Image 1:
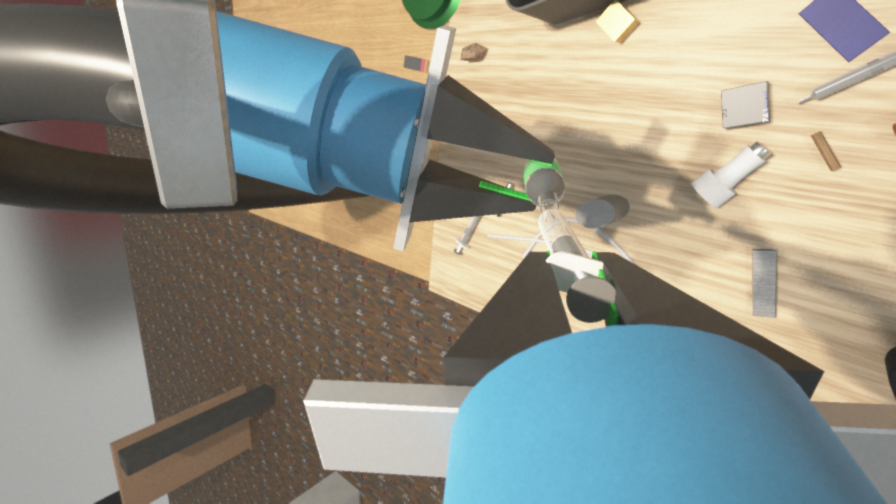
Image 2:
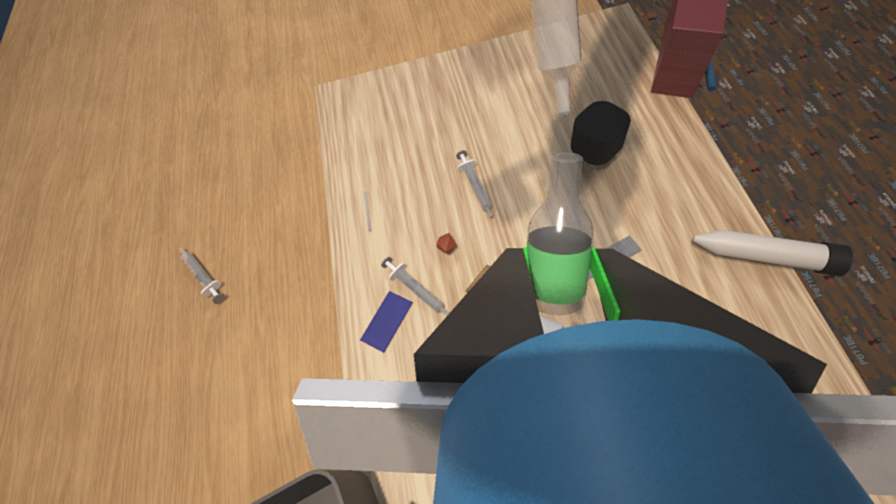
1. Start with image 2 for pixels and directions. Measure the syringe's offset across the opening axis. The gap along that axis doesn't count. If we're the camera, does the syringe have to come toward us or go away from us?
away from us
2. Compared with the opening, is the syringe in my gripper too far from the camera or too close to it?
It's too close to the camera.
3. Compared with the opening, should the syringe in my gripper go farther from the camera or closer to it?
It should go farther from the camera.
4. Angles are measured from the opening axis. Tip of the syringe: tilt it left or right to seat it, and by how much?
Left by 10.0°
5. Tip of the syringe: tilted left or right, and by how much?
Right by 10.0°
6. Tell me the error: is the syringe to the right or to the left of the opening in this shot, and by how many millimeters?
To the left, 1.5 millimeters
